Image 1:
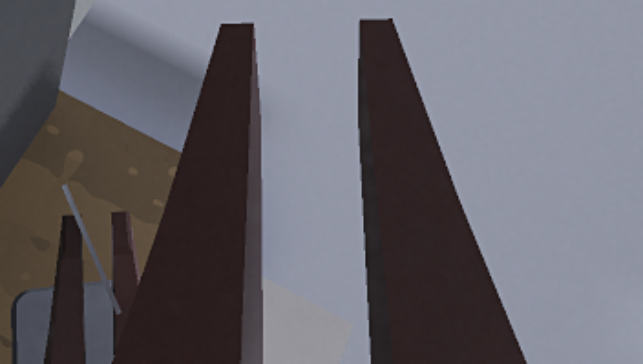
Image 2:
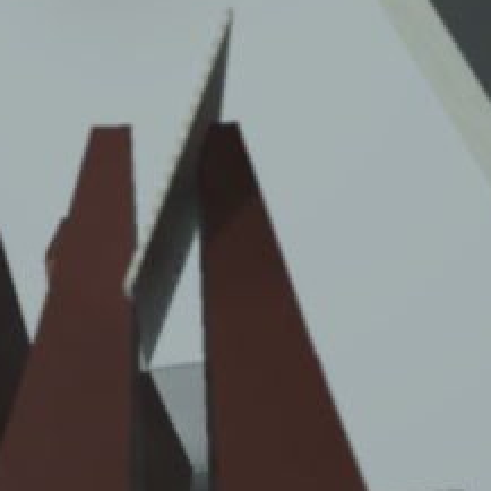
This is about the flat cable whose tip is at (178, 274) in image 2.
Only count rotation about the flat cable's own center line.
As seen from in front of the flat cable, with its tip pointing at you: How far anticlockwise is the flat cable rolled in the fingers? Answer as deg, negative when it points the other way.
22
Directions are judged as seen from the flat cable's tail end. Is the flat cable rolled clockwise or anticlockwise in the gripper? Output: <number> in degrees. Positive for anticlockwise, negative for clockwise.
-22
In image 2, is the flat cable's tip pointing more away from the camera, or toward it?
away
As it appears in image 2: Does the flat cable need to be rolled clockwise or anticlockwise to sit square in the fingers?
anticlockwise
